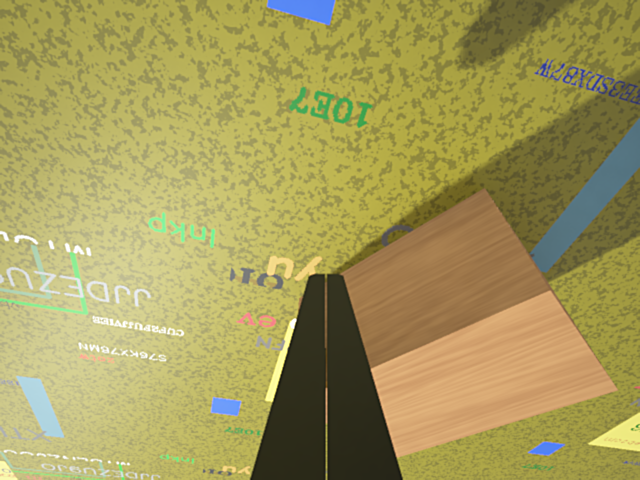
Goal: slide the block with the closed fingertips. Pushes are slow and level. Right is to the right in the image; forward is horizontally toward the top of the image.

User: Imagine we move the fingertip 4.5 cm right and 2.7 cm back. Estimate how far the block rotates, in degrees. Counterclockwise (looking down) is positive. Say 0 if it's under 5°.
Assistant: -25
